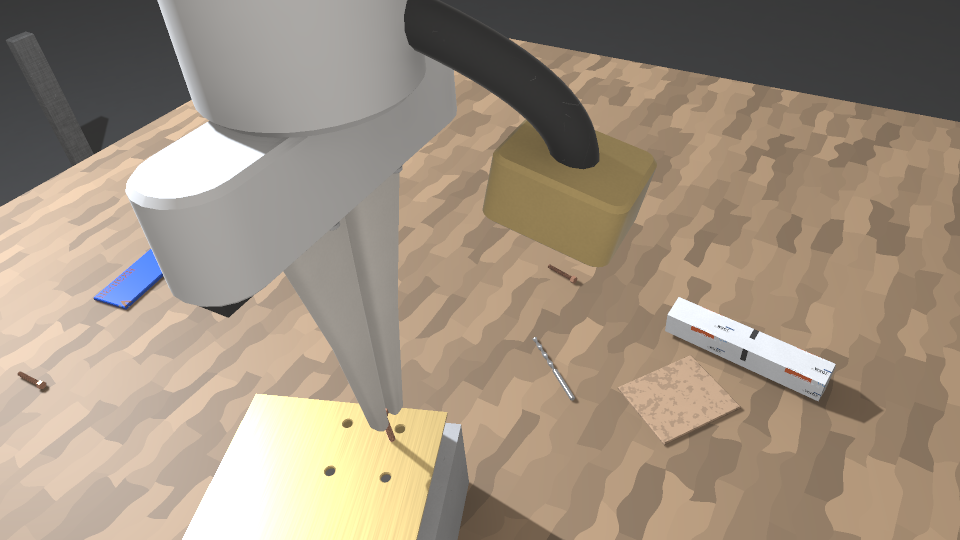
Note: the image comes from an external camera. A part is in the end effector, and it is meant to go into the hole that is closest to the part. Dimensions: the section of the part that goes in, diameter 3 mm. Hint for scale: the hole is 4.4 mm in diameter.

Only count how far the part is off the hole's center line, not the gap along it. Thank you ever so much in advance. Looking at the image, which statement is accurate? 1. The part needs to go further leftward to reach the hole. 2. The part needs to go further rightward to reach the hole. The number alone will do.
2
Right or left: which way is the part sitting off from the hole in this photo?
left
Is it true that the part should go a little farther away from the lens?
Yes
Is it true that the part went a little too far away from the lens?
No
